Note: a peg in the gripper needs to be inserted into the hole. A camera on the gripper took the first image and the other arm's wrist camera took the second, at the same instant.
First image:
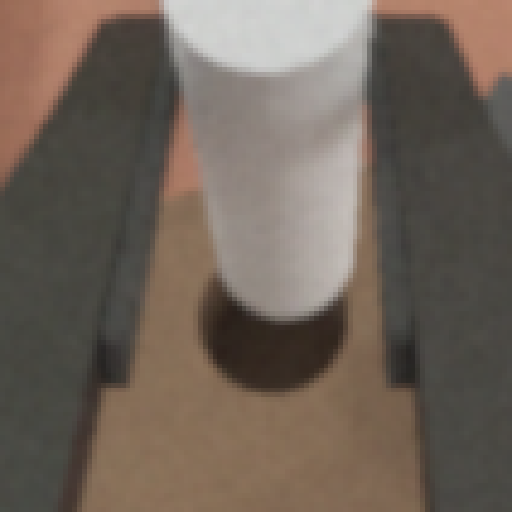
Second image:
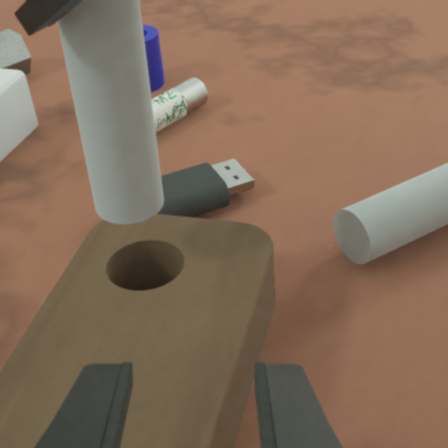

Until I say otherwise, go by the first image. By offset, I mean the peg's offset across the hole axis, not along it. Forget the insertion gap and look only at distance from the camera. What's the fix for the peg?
Move it toward the camera.
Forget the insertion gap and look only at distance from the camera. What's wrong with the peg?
Too far from the camera.
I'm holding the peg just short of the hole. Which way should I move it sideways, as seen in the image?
Left.
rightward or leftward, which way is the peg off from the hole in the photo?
rightward
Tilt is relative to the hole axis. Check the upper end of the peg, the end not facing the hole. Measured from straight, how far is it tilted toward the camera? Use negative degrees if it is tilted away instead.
2°
